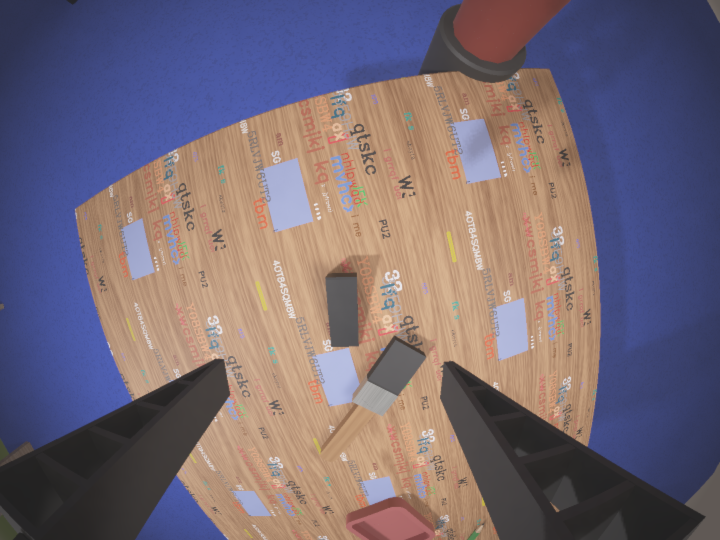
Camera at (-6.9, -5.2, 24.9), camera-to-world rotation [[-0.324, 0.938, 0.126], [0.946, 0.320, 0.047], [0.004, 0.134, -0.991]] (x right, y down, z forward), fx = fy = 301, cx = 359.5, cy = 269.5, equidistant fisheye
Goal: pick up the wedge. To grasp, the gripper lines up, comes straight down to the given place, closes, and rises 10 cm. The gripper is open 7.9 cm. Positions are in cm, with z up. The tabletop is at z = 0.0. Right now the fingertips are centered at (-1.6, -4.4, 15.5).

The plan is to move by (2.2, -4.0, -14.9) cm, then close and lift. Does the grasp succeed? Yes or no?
No

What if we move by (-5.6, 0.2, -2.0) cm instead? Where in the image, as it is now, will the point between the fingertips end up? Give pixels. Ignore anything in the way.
(386, 232)

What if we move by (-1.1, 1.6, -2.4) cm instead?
(381, 345)
